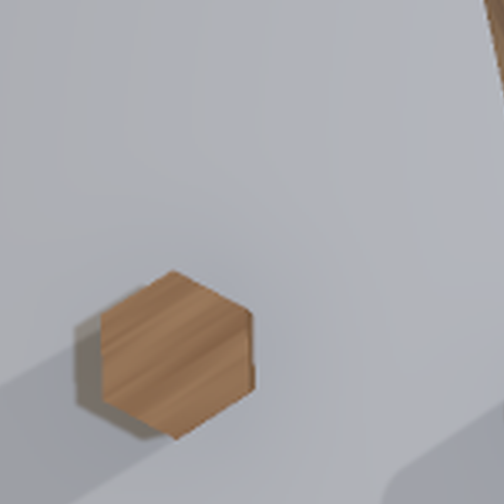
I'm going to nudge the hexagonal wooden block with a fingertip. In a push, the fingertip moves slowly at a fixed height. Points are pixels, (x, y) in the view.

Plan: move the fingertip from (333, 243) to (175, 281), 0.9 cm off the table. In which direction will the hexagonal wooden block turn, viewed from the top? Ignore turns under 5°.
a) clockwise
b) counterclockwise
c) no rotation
b
